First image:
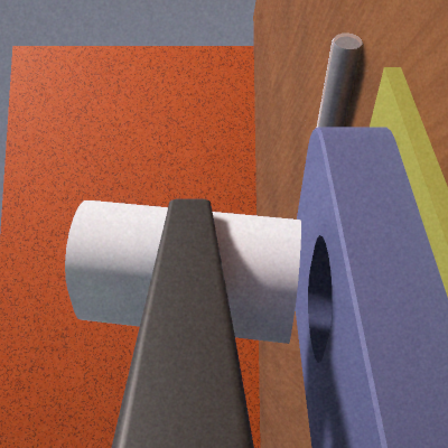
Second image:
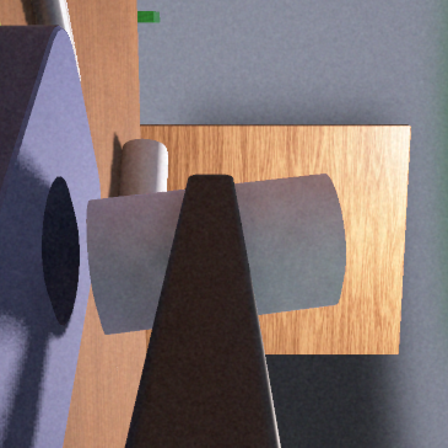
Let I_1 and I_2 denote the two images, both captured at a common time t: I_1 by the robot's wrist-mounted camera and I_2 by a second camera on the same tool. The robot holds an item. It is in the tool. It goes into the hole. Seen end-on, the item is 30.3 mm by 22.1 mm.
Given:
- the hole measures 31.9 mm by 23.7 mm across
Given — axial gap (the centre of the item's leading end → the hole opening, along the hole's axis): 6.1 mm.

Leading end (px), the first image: (294, 282)
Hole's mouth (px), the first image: (318, 299)
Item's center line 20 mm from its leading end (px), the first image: (204, 273)
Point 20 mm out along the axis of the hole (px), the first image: (230, 299)
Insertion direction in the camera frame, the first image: [1.00, 0.00, 0.00]
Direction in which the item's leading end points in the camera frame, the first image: [0.99, 0.09, -0.11]
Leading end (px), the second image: (98, 268)
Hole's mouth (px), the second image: (62, 251)
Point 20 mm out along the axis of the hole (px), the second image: (165, 251)
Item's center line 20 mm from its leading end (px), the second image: (197, 256)
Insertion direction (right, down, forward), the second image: [-1.00, 0.00, 0.00]
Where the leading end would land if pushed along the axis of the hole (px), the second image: (68, 268)
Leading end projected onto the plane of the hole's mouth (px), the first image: (322, 282)
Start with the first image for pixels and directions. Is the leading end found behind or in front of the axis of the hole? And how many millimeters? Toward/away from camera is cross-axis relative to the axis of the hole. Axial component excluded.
5 mm in front
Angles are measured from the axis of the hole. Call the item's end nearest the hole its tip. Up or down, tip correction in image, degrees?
Up 6°
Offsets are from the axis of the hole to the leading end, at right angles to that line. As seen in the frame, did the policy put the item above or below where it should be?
Above
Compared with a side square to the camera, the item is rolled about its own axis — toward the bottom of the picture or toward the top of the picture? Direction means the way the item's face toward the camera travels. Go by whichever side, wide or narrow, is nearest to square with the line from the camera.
Up
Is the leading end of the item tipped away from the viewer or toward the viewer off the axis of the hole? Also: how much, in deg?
5° toward
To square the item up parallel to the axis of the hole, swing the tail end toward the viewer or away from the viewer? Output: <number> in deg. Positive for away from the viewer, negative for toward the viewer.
-5
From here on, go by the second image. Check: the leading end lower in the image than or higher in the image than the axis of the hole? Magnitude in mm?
3 mm lower
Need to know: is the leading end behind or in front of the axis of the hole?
Behind
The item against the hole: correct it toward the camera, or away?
toward the camera
